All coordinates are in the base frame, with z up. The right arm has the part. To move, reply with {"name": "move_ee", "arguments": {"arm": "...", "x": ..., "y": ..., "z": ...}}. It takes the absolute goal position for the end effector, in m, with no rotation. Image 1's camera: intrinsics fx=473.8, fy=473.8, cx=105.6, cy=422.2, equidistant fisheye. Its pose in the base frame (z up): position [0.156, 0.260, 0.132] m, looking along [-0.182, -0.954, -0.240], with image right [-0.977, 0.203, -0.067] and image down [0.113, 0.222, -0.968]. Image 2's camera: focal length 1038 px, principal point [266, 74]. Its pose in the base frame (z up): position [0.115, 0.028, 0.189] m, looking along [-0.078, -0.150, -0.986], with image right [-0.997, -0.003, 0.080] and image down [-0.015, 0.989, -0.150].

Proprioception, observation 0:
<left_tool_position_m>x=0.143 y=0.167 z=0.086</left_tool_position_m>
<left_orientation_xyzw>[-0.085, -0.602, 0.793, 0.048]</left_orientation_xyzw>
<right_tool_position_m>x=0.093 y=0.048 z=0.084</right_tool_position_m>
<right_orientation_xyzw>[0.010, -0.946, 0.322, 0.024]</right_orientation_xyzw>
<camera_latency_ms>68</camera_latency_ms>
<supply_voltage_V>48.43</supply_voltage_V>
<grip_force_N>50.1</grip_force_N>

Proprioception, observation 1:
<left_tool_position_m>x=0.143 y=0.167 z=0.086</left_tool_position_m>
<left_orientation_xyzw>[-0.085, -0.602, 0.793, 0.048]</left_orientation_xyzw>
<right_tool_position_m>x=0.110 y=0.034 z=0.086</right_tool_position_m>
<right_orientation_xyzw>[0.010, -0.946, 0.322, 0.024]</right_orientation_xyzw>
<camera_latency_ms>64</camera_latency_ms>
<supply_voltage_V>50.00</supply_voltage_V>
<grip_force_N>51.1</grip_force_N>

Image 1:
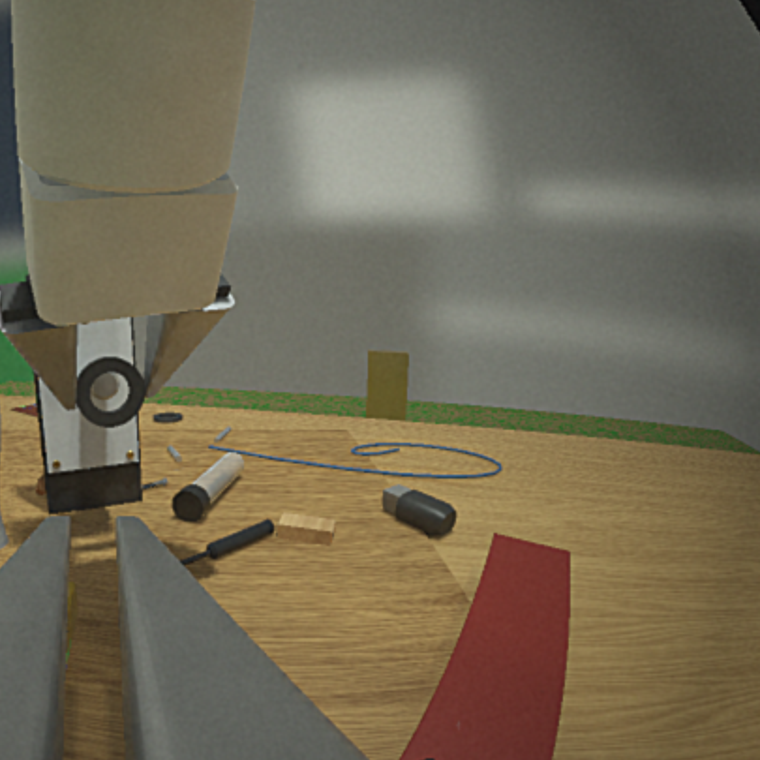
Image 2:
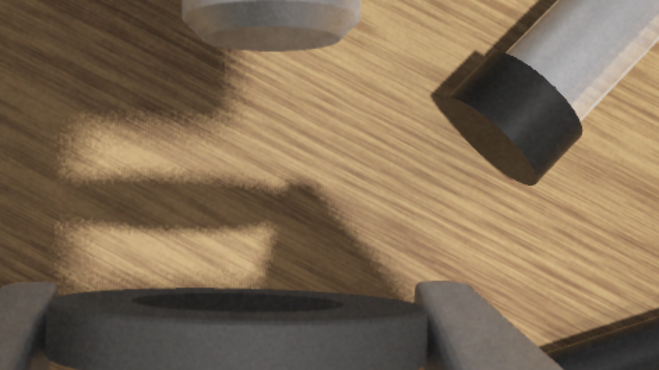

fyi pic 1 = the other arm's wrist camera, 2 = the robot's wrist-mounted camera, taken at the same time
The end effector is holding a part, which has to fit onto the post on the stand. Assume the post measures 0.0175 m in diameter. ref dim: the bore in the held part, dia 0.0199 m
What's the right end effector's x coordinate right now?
0.110 m
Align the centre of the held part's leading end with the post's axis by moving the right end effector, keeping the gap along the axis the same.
{"name": "move_ee", "arguments": {"arm": "right", "x": 0.107, "y": 0.034, "z": 0.085}}
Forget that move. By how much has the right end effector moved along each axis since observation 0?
x=0.017 y=-0.014 z=0.002
